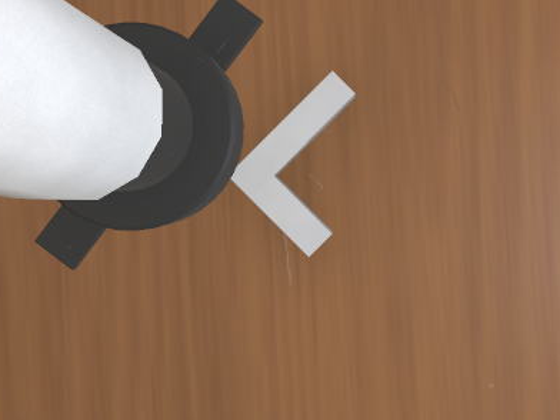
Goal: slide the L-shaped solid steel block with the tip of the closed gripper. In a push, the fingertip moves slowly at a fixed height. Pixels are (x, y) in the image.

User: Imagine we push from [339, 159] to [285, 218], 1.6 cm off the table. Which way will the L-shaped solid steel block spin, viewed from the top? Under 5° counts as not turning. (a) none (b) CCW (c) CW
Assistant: c
